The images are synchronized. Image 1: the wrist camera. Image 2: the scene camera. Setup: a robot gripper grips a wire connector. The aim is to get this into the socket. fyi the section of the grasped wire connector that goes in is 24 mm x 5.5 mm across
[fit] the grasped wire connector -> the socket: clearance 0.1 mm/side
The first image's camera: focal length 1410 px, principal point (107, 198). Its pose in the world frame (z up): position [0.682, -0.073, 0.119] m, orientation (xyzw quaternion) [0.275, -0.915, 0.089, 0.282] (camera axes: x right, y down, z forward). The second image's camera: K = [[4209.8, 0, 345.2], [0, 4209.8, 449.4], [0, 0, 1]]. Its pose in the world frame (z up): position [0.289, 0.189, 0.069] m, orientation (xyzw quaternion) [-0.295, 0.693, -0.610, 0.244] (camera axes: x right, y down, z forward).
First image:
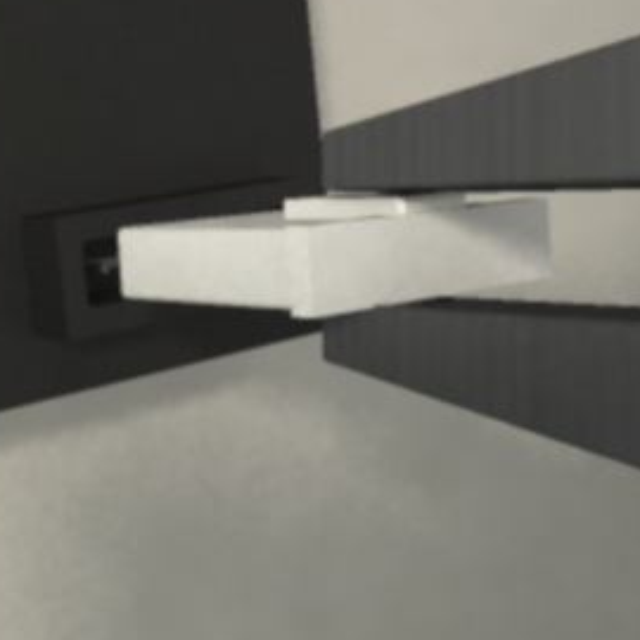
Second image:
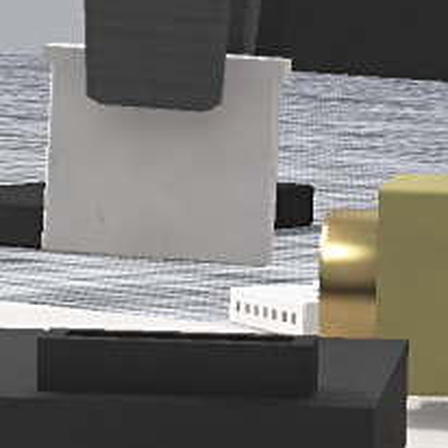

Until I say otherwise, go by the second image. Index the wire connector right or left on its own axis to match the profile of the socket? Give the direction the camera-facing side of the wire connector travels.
Right

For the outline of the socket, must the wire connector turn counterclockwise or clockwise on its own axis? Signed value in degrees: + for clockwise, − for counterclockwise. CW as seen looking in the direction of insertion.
-3

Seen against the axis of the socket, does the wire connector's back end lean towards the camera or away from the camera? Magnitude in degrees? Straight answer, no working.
0°

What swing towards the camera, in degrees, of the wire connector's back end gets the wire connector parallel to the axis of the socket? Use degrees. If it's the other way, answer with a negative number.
0

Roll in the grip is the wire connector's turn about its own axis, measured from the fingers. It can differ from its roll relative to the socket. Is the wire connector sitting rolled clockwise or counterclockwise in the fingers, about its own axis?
Counterclockwise

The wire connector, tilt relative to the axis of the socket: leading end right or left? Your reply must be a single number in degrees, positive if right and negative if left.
-2

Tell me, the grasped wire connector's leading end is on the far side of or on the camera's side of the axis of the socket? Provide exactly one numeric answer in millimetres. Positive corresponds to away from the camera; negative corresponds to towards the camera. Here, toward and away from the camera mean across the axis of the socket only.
1.2

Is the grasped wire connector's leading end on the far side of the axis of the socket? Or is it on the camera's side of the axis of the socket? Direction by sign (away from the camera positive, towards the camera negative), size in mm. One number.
1.2
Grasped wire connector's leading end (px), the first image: (233, 248)
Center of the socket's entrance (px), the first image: (197, 253)
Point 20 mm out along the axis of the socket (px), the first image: (357, 259)
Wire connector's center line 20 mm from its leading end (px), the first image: (419, 252)
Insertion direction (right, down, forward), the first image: [-0.57, 0.01, 0.82]
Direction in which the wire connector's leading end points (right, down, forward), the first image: [-0.60, 0.01, 0.80]
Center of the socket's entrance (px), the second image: (179, 336)
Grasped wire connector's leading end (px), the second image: (157, 257)
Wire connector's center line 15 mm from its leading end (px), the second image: (164, 116)
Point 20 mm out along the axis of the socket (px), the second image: (182, 147)
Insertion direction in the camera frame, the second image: [-0.02, 0.99, 0.14]
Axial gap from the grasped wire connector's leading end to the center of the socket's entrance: 8.2 mm
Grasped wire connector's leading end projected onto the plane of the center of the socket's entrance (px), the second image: (156, 334)
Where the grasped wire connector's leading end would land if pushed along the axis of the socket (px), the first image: (173, 246)

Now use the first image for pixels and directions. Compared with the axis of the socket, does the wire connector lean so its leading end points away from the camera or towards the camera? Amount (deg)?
Towards, 2°
